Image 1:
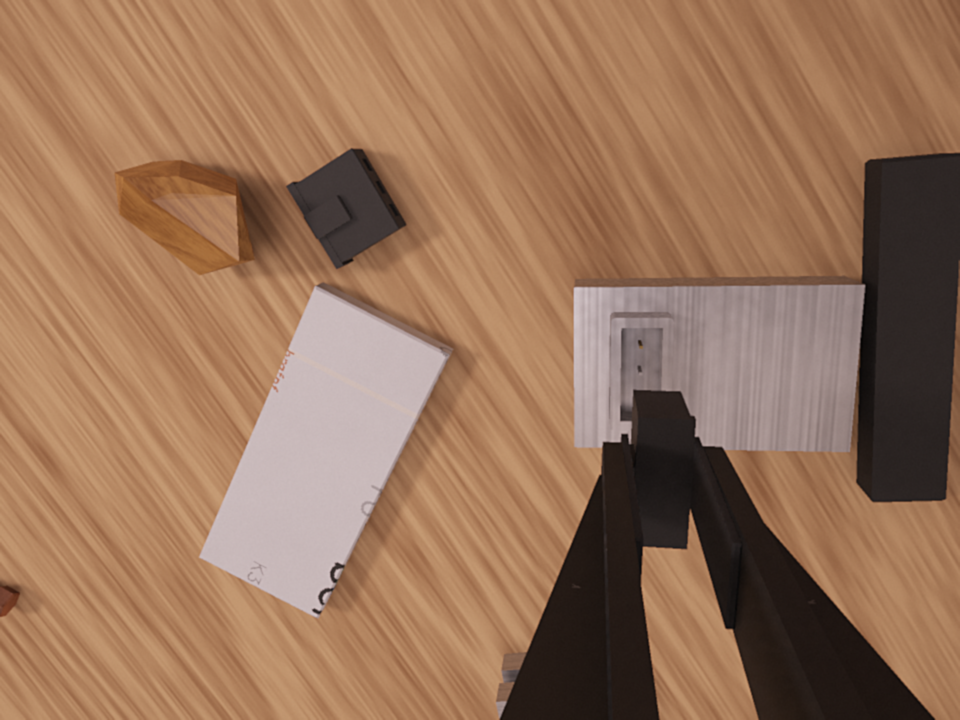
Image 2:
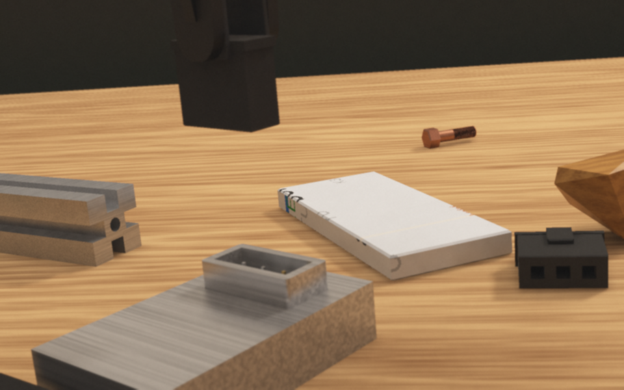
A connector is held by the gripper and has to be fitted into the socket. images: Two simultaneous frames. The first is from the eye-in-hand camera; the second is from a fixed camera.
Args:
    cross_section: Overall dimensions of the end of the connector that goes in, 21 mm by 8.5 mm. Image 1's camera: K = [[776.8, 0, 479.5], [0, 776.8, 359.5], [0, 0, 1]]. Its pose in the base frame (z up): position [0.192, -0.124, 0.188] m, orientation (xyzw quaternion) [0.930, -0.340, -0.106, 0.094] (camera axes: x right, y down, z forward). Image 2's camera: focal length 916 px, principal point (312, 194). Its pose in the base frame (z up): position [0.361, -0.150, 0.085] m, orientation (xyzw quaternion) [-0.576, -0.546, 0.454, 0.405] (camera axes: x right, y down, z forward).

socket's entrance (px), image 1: (641, 375)
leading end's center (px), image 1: (653, 444)
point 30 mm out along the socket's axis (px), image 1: (651, 419)
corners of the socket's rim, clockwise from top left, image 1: (621, 328), (663, 327), (660, 422), (620, 421)
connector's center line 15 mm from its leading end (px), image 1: (661, 476)
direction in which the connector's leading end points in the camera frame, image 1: [0.13, -0.25, 0.96]
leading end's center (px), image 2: (230, 125)
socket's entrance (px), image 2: (262, 260)
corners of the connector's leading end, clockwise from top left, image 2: (183, 126), (212, 118), (280, 124), (251, 133)
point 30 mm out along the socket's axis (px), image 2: (249, 125)
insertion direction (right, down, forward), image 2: [0.08, 0.96, 0.26]
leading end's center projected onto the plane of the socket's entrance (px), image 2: (244, 257)
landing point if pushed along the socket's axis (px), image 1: (642, 397)
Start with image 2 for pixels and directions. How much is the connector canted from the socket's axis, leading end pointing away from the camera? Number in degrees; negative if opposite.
0
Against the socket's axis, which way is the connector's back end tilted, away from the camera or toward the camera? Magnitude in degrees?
0 degrees
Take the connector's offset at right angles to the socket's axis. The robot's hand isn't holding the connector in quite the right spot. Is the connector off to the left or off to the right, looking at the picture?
It's off to the left.
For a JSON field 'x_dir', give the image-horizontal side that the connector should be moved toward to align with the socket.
right
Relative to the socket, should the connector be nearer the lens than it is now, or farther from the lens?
Nearer
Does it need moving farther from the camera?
No.
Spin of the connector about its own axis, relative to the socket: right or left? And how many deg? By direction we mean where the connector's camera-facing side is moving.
left, 2 degrees
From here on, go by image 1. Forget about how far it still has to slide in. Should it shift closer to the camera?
Yes
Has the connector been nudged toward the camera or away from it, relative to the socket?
Away from it
